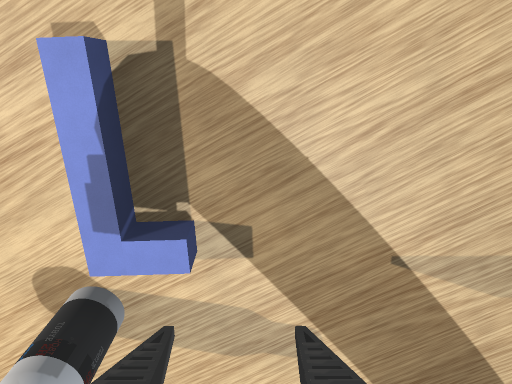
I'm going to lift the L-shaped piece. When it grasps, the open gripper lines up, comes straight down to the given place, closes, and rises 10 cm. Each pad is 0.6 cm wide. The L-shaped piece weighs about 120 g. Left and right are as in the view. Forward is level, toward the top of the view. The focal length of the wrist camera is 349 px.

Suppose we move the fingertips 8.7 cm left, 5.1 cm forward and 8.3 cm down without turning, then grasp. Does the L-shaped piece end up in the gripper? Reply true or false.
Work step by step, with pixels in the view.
Open fingertips: [60, 174] and [148, 174]
Their height above the table: 1.0 cm
Way in: clear.
The fingers overlap it by 1.9 cm from their tips.
Width at the pads: 2.4 cm
Once gripped, the pads press on it head-on.
Weight: about 120 g
Center of mass: [113, 183], 0.8 cm horizontally from the middle of where it's gripped
The pads can hold that.
Answer: true

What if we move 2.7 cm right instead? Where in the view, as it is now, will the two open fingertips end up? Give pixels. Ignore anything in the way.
[233, 331] and [353, 330]

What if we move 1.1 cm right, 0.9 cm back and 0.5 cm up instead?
[198, 355] and [320, 355]

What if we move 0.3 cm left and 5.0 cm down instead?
[186, 272] and [280, 271]

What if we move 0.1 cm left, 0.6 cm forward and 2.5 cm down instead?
[182, 288] and [289, 288]

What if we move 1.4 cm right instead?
[204, 331] and [325, 330]

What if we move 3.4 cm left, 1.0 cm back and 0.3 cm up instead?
[100, 353] and [221, 352]

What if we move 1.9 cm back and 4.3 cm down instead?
[192, 305] and [286, 305]
